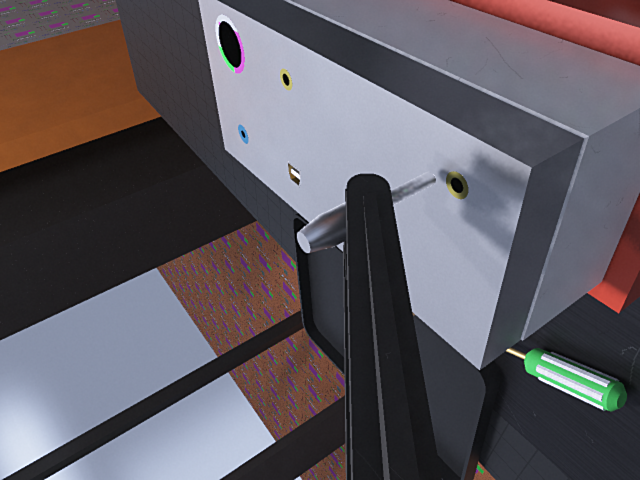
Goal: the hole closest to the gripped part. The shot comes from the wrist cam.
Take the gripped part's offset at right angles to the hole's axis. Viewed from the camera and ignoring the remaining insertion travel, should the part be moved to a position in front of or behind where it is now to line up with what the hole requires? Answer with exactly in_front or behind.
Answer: in_front
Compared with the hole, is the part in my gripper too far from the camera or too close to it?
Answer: It's too far from the camera.
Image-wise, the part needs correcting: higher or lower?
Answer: Lower
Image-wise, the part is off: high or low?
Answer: High
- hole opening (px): [457, 185]
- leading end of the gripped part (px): [432, 177]
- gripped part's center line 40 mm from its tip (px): [314, 236]
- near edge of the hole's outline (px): [462, 182]
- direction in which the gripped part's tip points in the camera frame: [0.81, -0.41, 0.42]
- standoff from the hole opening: 2.9 mm
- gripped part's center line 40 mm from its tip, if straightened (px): [314, 236]
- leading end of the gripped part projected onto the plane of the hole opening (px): [439, 173]
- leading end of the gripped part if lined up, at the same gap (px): [449, 189]
